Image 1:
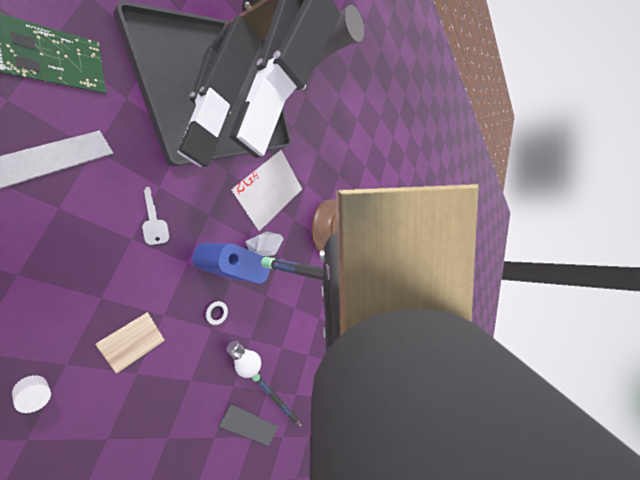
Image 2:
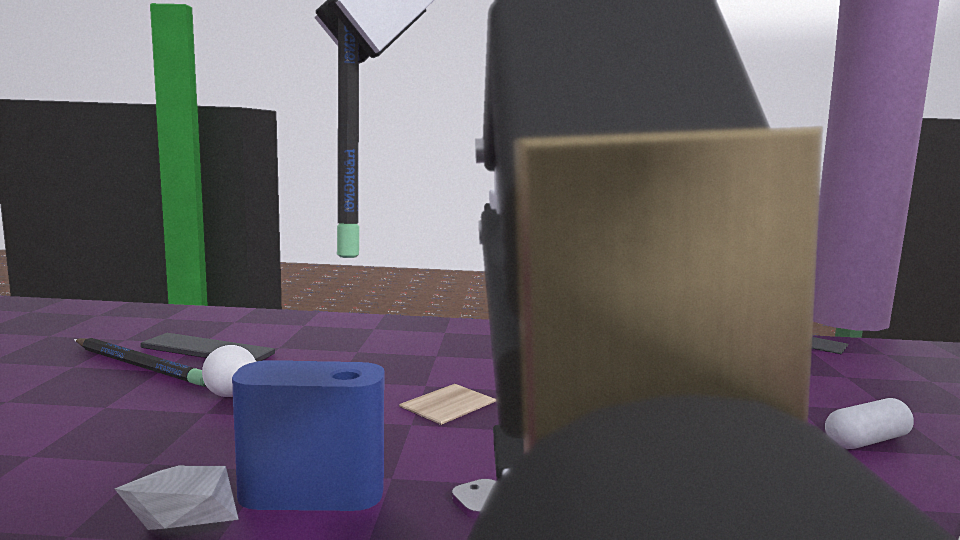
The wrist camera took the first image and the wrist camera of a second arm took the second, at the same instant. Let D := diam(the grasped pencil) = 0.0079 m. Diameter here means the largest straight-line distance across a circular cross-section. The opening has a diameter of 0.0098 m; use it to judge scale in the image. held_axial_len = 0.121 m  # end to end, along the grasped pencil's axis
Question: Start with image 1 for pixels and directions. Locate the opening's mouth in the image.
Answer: [234, 259]

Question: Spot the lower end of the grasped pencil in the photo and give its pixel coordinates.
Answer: [264, 262]

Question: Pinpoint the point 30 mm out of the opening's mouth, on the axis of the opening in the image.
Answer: [254, 261]

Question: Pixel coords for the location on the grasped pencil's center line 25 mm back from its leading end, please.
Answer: [285, 266]

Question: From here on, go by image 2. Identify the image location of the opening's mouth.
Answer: [345, 374]

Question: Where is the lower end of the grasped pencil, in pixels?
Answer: [348, 257]

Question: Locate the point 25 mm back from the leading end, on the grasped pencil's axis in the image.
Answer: [348, 186]

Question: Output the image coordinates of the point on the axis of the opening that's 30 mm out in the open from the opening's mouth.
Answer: [345, 295]

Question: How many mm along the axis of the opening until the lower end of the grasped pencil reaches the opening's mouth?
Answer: 44 mm

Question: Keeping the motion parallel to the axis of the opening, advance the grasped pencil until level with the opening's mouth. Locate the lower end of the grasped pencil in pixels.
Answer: [348, 373]

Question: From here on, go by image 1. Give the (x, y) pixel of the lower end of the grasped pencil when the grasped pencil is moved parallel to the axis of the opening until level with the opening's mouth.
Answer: [233, 259]

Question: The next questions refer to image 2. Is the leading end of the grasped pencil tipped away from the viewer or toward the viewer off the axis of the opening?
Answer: Toward

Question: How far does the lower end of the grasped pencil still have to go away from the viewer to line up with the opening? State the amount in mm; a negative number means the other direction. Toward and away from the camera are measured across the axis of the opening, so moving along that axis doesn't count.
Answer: 0
